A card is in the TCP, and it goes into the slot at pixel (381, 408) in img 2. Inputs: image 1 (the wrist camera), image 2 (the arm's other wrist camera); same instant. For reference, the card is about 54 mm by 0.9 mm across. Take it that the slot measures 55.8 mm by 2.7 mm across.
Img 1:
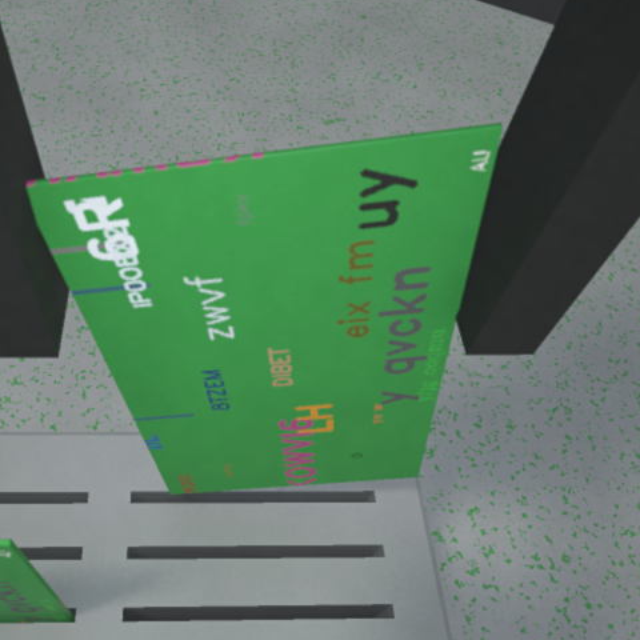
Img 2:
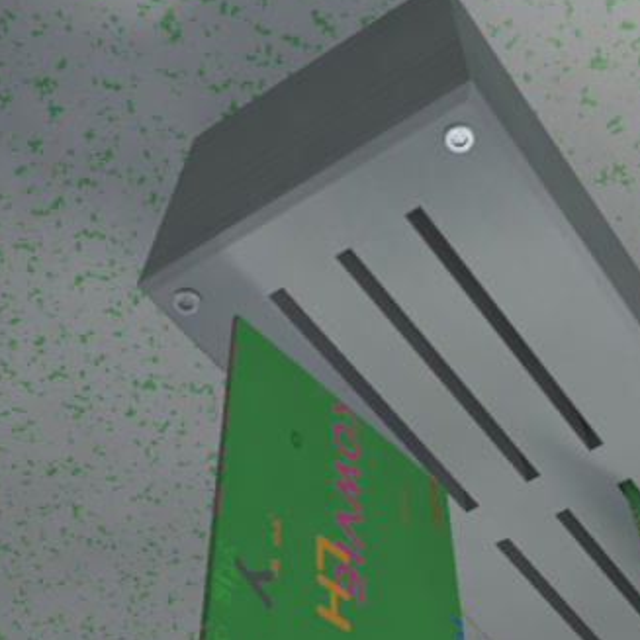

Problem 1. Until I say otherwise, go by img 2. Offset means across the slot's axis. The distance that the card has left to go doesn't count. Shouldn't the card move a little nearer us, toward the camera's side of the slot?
No
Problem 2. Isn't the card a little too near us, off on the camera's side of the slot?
Yes
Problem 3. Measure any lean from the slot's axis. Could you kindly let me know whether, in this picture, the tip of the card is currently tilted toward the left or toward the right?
The tip is tilted toward the left.
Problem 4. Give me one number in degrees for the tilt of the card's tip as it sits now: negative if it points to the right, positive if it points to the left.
+2°
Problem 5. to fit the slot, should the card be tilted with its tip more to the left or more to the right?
right
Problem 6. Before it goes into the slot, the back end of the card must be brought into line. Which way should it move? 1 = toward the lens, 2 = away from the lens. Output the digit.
1
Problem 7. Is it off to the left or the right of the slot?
left
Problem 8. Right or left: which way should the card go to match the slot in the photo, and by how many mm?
Right, 4.7 mm
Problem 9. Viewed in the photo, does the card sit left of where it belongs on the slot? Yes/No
Yes
